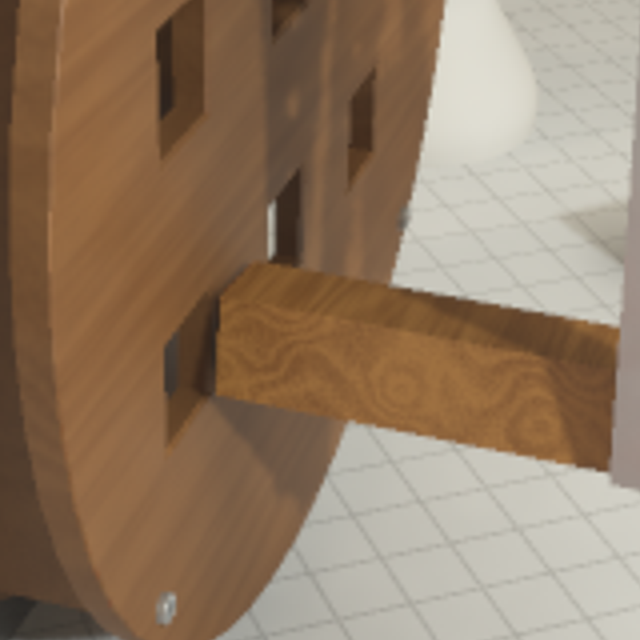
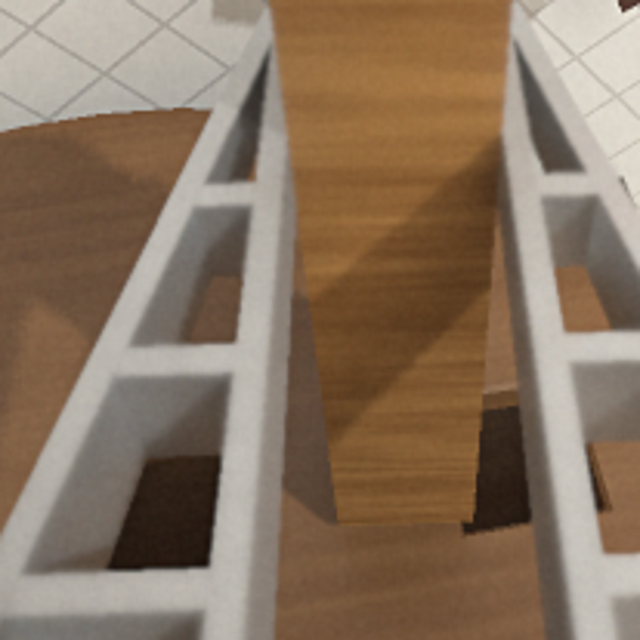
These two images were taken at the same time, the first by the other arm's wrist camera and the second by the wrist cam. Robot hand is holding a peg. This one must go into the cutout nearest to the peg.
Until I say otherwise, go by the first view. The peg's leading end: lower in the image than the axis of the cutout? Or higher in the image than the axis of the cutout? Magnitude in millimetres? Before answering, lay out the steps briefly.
Tip at (232, 326), cutout at (189, 371)
Gap along the axis ≈ 1.9 mm
Pushed straight in, it lands at (223, 324)
Its miss has a component of 52.6 px up in the image
Scale that way ≈ 5.48 px/mm
Offset = 52.6 / 5.48 = 9.6 mm
Final answer: higher, 9.6 mm
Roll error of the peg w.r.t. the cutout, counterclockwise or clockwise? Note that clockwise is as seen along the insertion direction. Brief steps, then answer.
Across its tip, its midline runs from (230, 370) to (235, 280)
Matched to the cutout, that would run from (232, 368) to (233, 283)
So it's rolled about 8° clockwise
Final answer: clockwise
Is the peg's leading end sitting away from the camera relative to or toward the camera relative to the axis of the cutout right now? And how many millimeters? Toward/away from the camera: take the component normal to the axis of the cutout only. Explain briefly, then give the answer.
The first view: tip at (232, 326), cutout at (189, 371)
The second view: tip at (404, 462), cutout at (518, 450)
Let g be the gap along the axis, d the offset away from the first view's camera, and s the offset downward in the first view
s ≈ -9.6 mm
In the first view it looks 6.4 mm out along the axis: 0.95 g + 0.31 d = 6.4
In the second view it looks -16.8 mm across the axis (right is positive): -0.98 d + 0.21 s = -16.8
Solving: g = 1.8 mm, d = 15.1 mm
Final answer: away, 15.1 mm
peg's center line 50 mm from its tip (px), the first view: (493, 376)
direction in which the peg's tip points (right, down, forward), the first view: [-0.95, -0.21, 0.22]
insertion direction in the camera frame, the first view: [-0.95, -0.21, 0.22]
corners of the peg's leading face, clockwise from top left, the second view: (345, 409), (460, 405), (468, 519), (343, 523)
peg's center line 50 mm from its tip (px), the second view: (398, 266)
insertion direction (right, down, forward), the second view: [0.01, 0.72, 0.69]
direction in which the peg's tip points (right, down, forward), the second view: [0.01, 0.72, 0.69]
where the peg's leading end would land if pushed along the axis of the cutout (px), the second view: (404, 468)
